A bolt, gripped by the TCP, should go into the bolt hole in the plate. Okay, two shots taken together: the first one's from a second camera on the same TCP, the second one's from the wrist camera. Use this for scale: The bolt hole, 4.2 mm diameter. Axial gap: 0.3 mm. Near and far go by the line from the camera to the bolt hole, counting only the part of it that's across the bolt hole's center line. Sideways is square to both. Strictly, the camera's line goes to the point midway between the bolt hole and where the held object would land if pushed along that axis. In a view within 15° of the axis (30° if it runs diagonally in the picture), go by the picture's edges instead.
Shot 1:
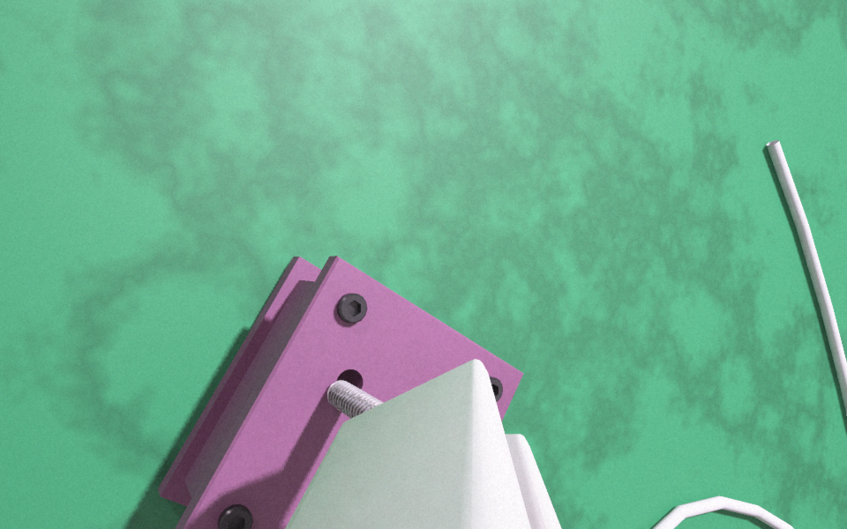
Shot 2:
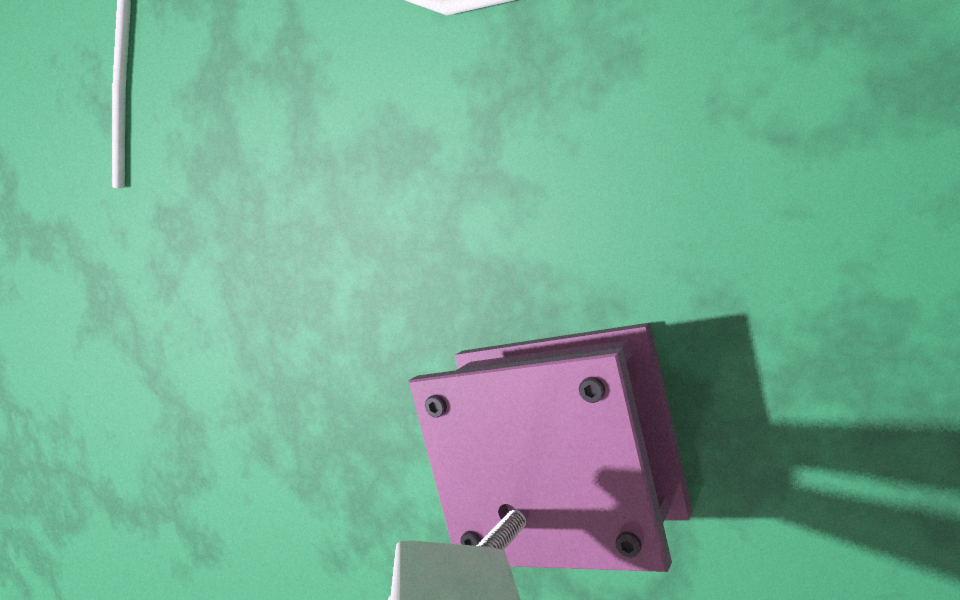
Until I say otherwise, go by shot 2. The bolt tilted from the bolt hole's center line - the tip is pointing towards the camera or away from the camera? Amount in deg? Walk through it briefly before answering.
Tip at [517, 519]
10 mm back along its center line: [494, 543]
If it were straight, that would be at [493, 546]
The difference has a component of 2.3 px towards the camera
At about 4.43 px/mm, that's 2.3 / 4.43 = 0.5 mm
Its rear end leans asin(0.5 / 10) = 3° that way, so its tip points away from the camera
=> away, 3°
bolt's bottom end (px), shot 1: [339, 393]
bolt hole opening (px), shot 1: [349, 383]
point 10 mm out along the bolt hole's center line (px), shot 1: [377, 397]
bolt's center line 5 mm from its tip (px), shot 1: [353, 402]
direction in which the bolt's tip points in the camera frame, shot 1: [-0.50, -0.06, 0.86]
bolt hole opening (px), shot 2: [508, 514]
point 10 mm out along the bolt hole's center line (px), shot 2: [484, 541]
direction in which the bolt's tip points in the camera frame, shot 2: [0.45, -0.15, 0.88]
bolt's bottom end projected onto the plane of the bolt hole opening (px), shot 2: [517, 518]
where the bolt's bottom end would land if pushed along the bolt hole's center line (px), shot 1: [338, 392]
